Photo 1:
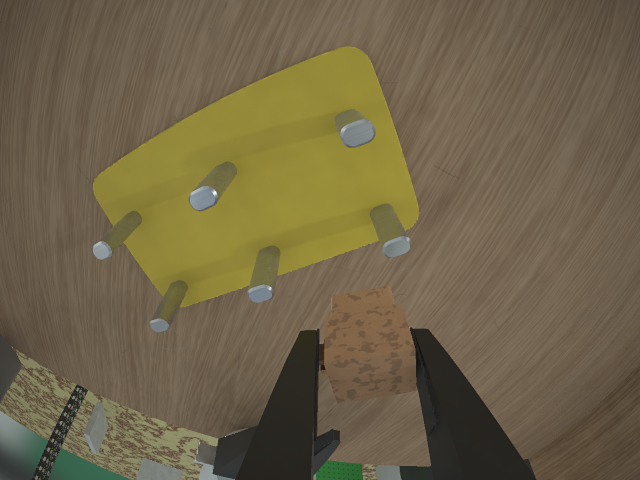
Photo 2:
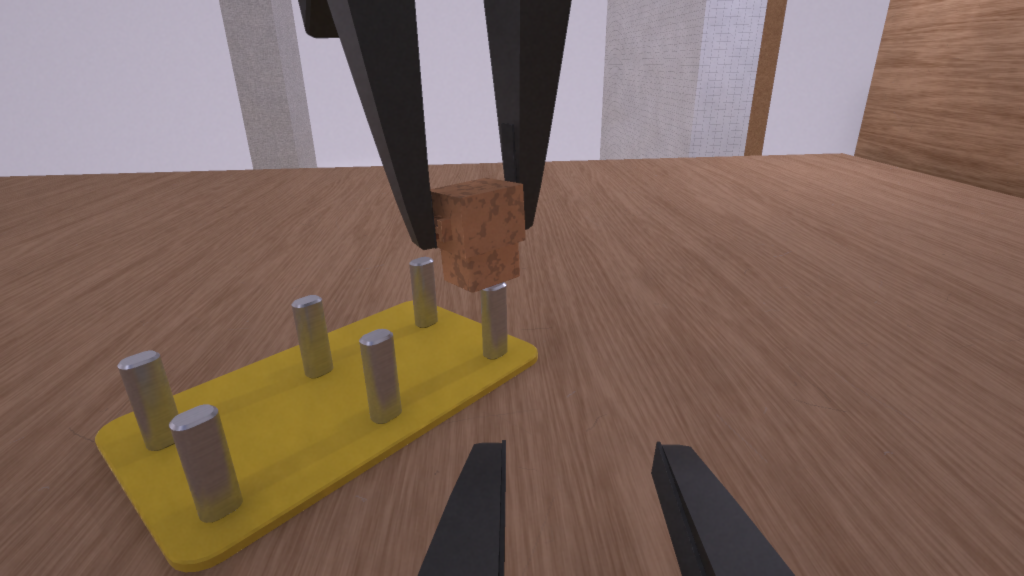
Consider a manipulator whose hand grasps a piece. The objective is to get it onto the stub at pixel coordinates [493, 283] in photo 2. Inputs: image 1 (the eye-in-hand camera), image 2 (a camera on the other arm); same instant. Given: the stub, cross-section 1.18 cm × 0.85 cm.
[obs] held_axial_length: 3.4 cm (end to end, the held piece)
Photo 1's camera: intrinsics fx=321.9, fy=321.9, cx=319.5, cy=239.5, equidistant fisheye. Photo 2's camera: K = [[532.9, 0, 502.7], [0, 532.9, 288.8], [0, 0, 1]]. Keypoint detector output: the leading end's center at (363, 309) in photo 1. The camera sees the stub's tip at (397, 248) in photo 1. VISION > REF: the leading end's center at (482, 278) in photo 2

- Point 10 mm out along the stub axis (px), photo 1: (403, 262)
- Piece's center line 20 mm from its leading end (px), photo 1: (369, 347)
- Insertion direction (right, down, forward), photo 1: [-0.02, -0.49, 0.87]
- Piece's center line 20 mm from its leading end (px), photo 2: (477, 225)
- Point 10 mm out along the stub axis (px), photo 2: (492, 261)
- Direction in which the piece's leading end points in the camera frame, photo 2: [0.07, 0.92, 0.38]
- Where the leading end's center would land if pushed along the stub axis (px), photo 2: (483, 308)
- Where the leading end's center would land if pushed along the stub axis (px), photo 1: (360, 290)
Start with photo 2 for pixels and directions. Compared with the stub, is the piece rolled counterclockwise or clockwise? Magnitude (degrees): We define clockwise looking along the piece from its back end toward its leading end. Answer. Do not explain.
9 degrees clockwise
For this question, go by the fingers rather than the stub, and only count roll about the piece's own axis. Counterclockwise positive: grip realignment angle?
-12°
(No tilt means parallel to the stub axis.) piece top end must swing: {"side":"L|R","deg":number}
{"side":"R","deg":3}
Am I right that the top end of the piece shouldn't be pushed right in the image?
No
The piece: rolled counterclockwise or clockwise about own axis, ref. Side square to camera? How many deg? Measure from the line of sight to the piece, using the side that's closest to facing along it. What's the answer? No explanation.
35 degrees counterclockwise
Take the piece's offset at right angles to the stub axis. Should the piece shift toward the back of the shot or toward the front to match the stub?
Toward the back
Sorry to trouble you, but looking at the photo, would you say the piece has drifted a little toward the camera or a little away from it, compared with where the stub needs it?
toward
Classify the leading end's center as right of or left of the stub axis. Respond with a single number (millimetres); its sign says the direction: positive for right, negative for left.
-4.3
